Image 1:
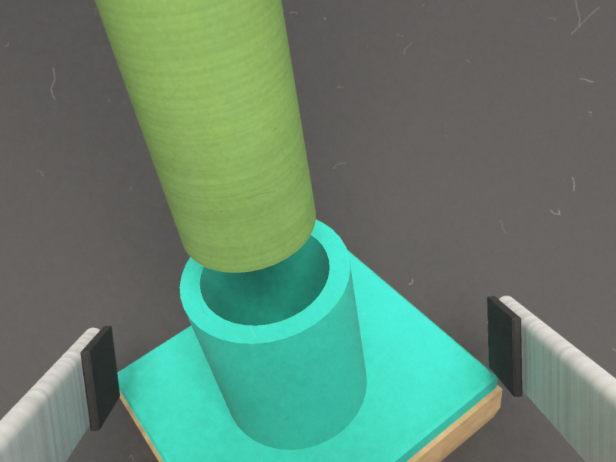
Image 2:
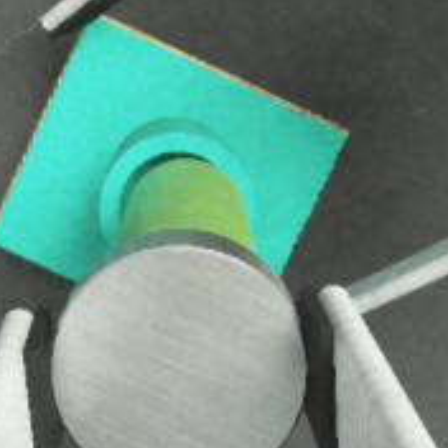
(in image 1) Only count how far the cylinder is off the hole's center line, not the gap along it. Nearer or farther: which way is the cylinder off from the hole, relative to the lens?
Nearer
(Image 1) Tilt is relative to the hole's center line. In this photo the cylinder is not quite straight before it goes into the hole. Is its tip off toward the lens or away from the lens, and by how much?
Toward the lens, 2°
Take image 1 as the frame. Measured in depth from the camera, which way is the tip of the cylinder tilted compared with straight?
Toward the camera
